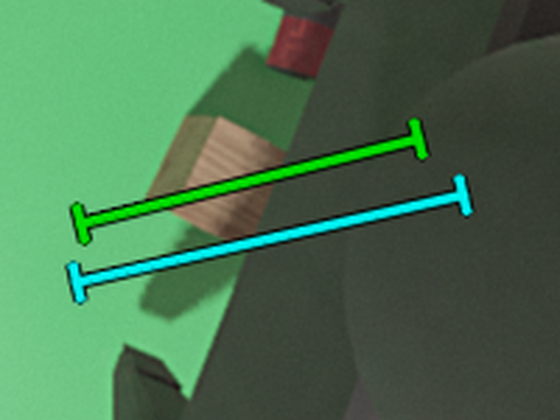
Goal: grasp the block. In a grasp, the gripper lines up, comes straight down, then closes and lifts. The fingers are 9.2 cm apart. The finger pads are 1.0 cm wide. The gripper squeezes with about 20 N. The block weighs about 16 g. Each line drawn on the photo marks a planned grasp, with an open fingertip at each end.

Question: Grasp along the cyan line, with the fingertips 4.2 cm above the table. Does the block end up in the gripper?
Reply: No
